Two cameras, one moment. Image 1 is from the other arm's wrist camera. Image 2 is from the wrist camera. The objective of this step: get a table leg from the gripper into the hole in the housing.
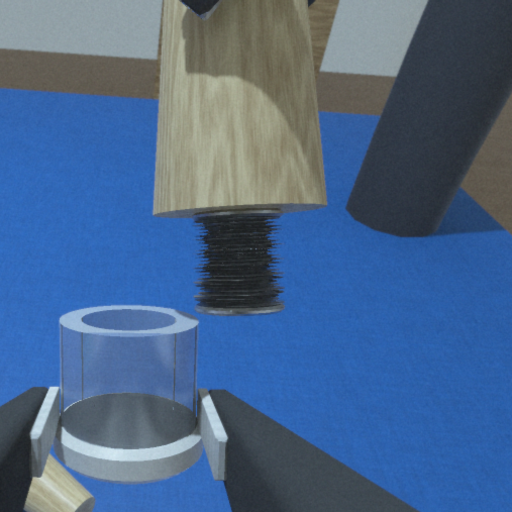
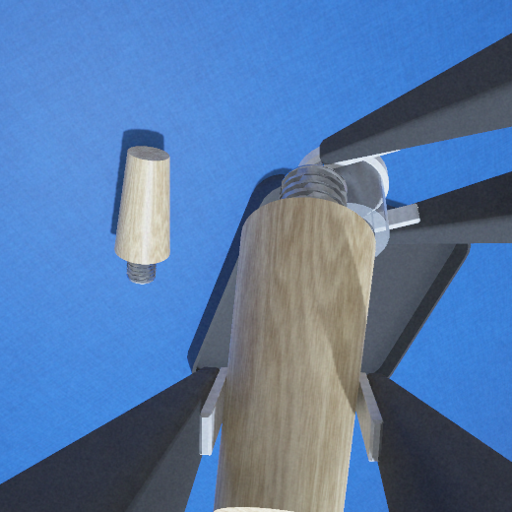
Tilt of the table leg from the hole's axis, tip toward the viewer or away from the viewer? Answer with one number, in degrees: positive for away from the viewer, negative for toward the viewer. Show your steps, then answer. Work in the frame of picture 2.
If it were straight, the table leg would be seen about 40° from end-on
It's seen about 45° from end-on
Its back end leans 45 - 40 = 5° away from the viewer, so its tip points toward the viewer
Answer: -5
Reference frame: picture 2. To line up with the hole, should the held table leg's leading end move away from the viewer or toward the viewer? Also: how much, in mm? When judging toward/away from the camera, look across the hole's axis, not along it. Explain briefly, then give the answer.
Picture 2: tip at [314, 188], hole at [343, 237]
Picture 1: tip at [238, 310], hole at [128, 318]
Let g be the gap along the axis, d the offset away from picture 2's camera, and s the offset to the right in picture 2
s ≈ -7.0 mm
In picture 2 it looks -11.8 mm out along the axis: 0.72 g + 0.7 d + 0.03 s = -11.8
In picture 1 it looks 19.3 mm across the axis (right is positive): -0.96 d - 0.3 s = 19.3
Solving: g = 1.3 mm, d = -17.9 mm
Answer: 17.9 mm away
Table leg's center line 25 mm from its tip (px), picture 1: [235, 166]
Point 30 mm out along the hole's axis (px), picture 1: [129, 140]
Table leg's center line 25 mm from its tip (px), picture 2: [304, 274]
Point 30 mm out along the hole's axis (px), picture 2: [347, 332]
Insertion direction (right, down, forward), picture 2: [0.03, -0.78, 0.63]
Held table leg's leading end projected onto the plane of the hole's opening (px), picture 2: [314, 184]
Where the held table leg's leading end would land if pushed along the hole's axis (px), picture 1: [238, 318]
